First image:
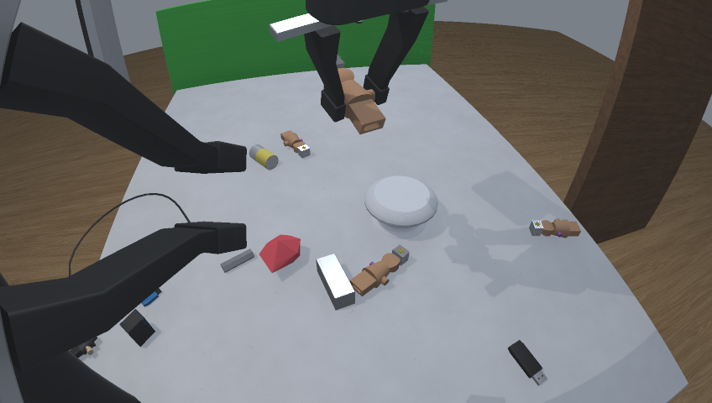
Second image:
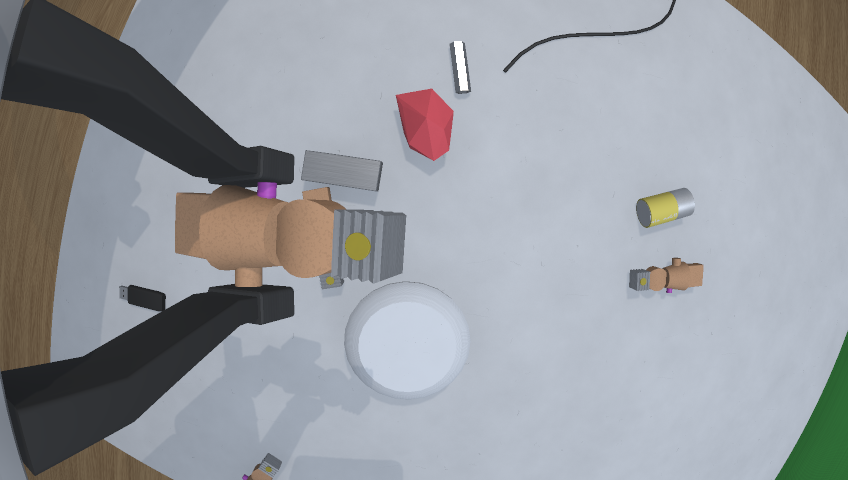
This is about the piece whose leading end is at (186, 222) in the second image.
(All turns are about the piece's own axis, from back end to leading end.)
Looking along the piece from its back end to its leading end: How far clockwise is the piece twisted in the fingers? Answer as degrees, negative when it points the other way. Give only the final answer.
-3
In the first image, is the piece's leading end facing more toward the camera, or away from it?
Toward
